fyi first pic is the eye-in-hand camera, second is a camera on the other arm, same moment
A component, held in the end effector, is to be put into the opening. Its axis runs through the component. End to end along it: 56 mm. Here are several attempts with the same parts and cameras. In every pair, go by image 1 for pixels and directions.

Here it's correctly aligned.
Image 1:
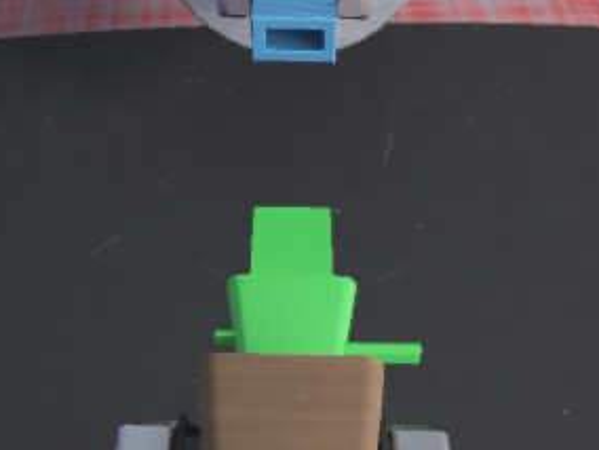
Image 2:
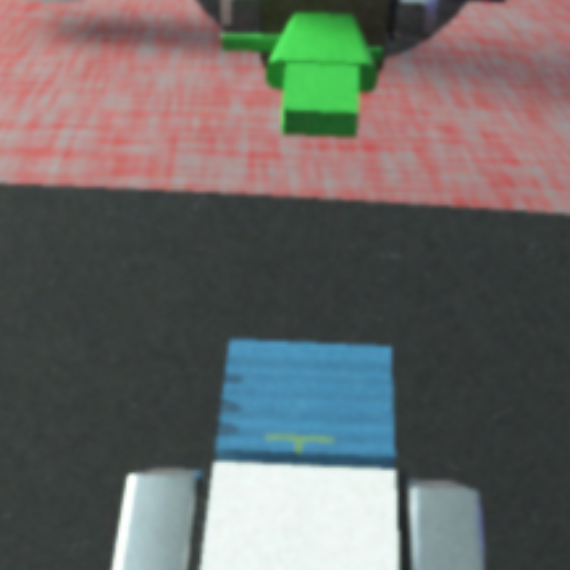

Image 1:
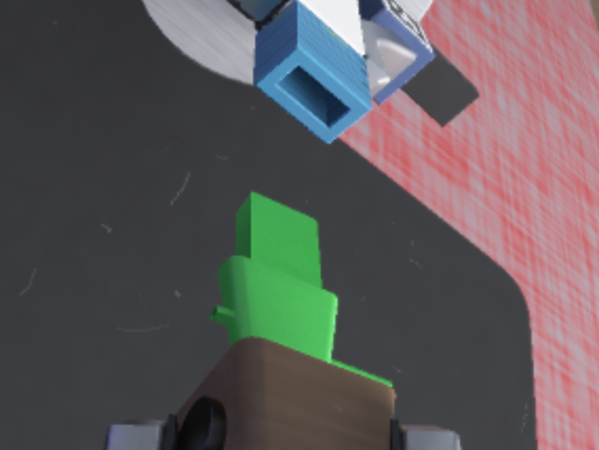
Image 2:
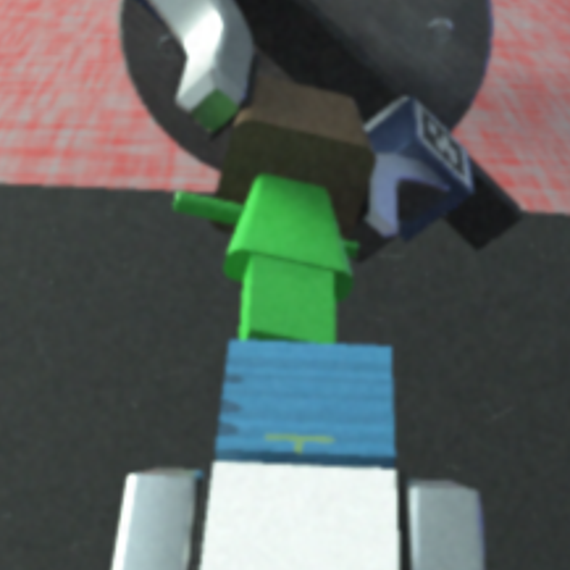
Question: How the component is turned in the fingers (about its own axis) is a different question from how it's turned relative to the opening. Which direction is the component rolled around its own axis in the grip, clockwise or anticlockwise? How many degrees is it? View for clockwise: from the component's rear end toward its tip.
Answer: Clockwise, 30°
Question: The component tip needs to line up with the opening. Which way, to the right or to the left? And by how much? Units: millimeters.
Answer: Right, 6 mm
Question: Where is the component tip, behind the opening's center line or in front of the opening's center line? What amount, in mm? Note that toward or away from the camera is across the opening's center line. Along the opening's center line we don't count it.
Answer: Behind, 10 mm
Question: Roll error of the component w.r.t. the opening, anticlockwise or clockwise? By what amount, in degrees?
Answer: Anticlockwise, 14°
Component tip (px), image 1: (276, 215)

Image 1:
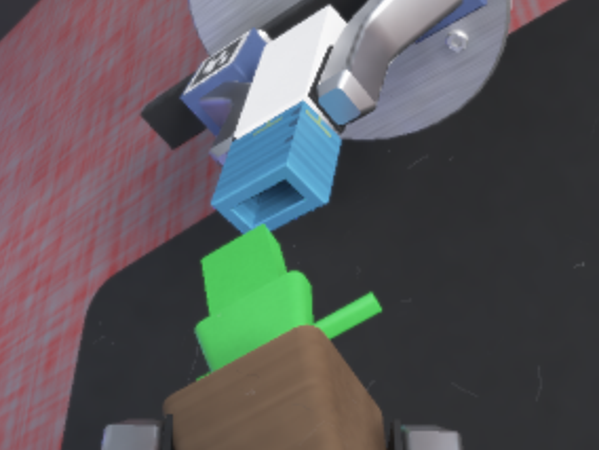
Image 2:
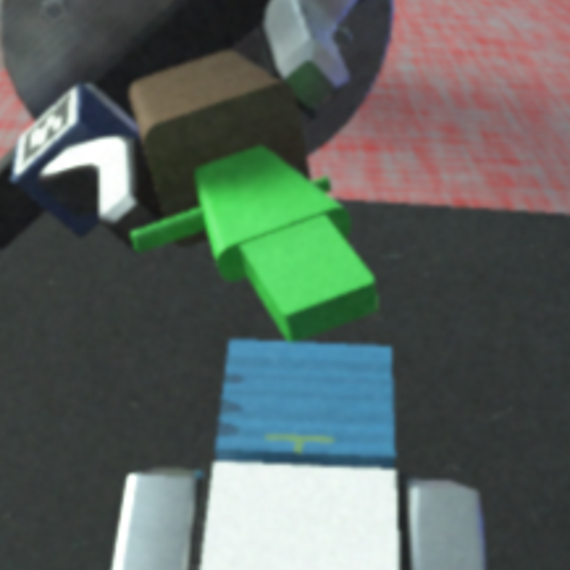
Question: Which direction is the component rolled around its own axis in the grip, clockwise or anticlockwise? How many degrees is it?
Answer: Anticlockwise, 30°
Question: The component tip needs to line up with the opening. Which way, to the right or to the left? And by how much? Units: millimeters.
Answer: Right, 2 mm
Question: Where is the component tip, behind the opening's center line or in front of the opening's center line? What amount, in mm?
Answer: Behind, 1 mm
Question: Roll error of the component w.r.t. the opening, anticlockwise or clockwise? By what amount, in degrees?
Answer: Clockwise, 11°
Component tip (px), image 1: (239, 250)

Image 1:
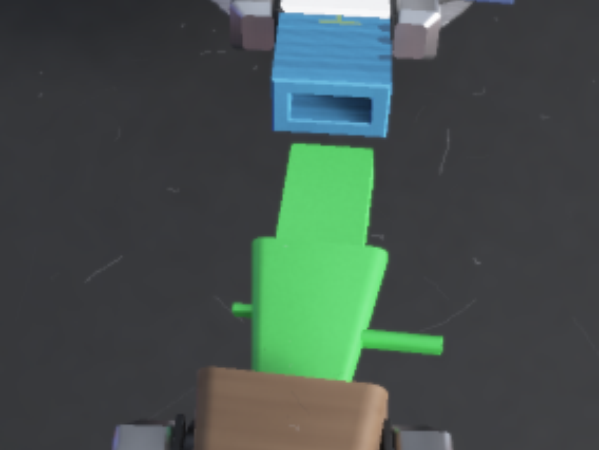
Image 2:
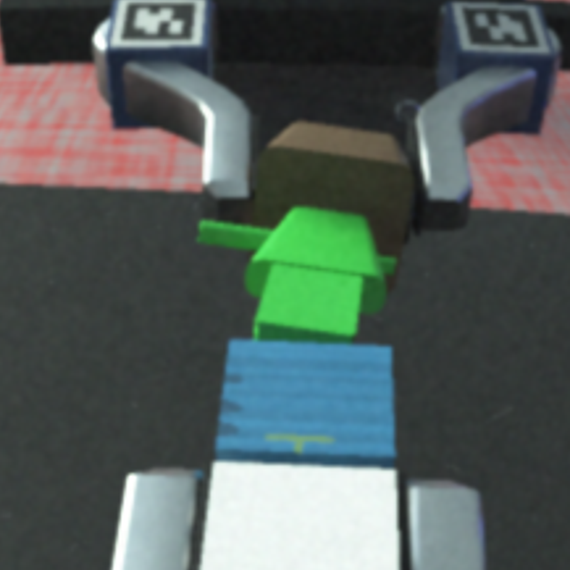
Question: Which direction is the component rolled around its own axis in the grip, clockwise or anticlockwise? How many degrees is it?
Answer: Anticlockwise, 6°
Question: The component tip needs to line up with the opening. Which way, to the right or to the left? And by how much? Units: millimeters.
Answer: Left, 1 mm
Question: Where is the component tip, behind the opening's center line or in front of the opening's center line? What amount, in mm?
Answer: Behind, 2 mm
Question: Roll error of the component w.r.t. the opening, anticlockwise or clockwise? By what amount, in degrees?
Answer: Anticlockwise, 4°
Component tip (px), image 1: (333, 155)
